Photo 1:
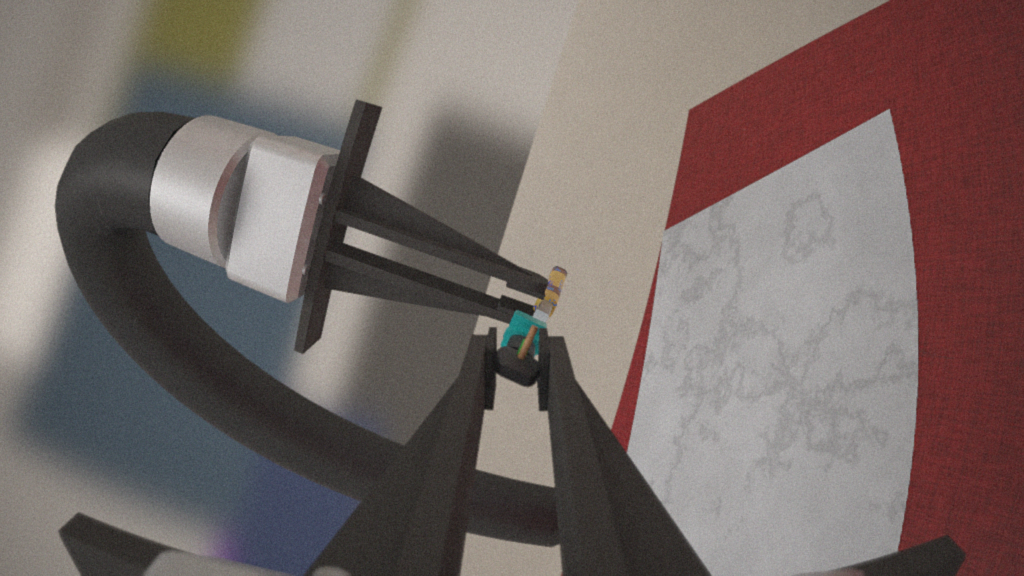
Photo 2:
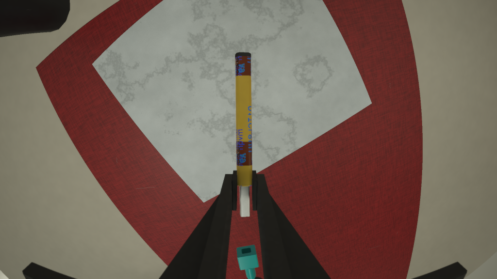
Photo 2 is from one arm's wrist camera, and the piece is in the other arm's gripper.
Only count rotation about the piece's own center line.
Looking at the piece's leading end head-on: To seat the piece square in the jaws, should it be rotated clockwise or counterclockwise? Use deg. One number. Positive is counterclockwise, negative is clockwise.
-23
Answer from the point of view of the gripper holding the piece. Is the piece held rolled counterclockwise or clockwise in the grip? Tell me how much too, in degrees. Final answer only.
Clockwise, 23°
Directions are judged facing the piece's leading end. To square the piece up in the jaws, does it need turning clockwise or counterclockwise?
Clockwise
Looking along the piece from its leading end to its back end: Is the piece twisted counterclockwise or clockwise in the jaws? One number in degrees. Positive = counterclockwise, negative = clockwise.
23
